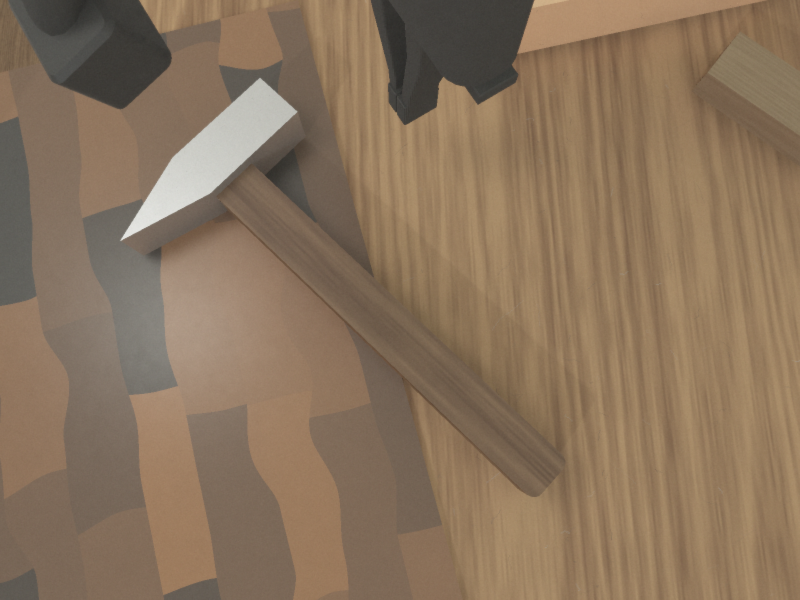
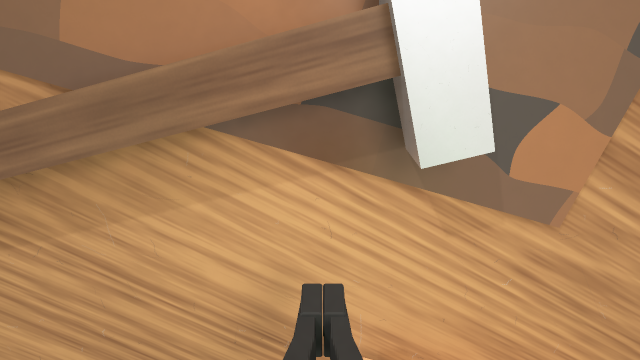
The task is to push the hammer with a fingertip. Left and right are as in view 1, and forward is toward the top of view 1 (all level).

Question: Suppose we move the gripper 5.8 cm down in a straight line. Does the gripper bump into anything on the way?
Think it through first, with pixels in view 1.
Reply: Path of the gripper's tip: (412, 104) to (410, 155)
Height above the table: 4.8 cm to -1.0 cm
After 4.9 cm, a finger hits the table at (405, 166).
Answer: Yes
